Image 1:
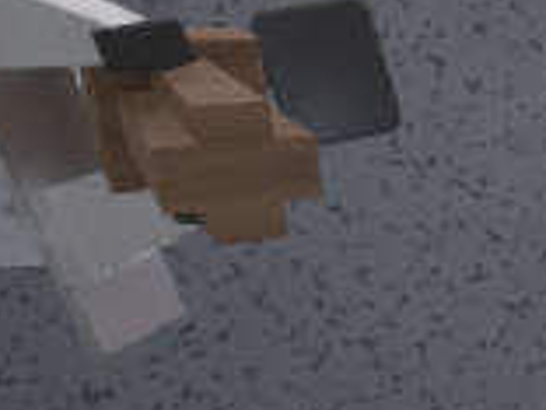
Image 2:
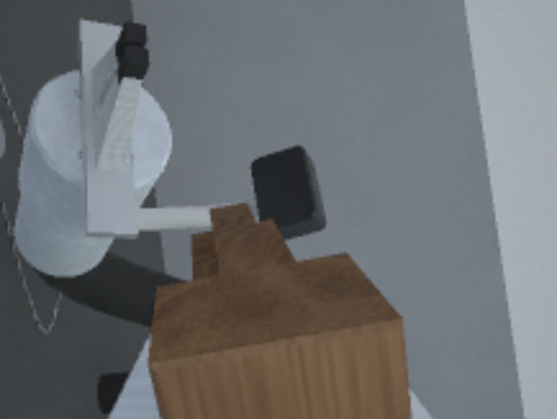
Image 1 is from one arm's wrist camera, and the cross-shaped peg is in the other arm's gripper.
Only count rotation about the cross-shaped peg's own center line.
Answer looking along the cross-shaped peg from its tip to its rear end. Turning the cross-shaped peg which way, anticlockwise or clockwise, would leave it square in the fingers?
Anticlockwise
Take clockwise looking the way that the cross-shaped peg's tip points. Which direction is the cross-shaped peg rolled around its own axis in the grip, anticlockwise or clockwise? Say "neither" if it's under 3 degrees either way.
Anticlockwise
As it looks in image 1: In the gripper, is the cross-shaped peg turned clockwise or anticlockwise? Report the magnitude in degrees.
Clockwise, 10.5 degrees
